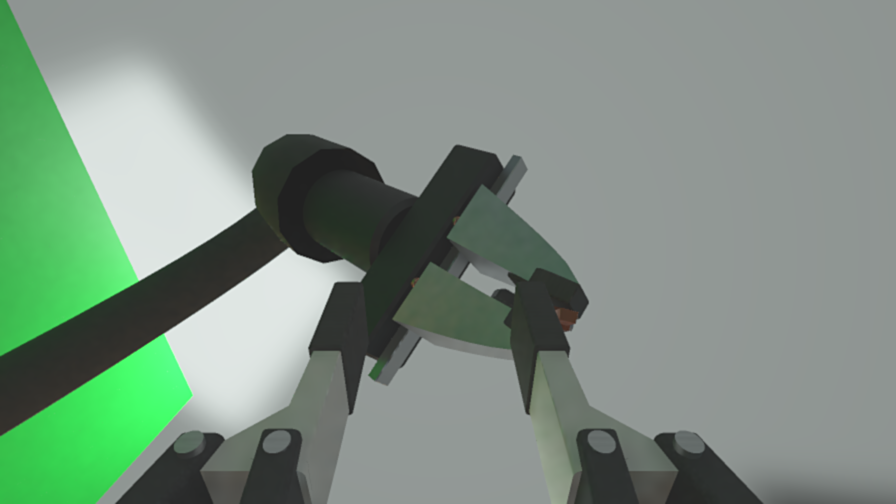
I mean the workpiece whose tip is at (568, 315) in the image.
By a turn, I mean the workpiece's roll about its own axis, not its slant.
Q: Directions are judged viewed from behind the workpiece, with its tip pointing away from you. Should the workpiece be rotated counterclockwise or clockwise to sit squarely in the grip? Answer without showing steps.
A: counterclockwise

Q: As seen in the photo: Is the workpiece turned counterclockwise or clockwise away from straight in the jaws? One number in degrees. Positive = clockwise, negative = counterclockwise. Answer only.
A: -18
